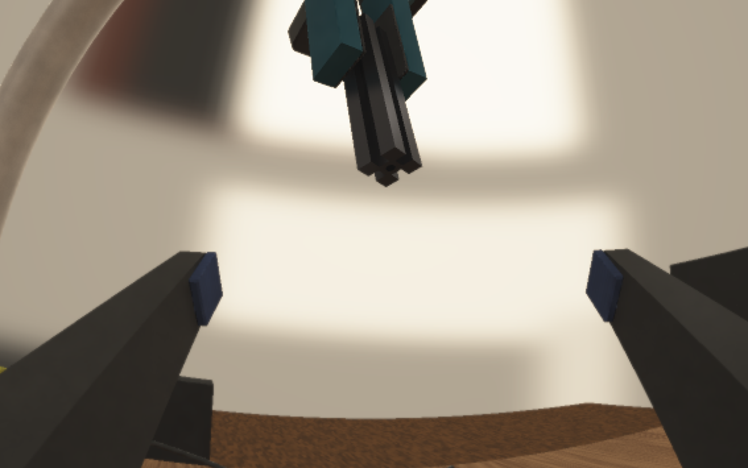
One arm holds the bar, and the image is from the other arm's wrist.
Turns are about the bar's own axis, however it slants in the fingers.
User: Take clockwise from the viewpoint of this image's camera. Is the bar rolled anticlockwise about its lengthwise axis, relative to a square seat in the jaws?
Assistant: no
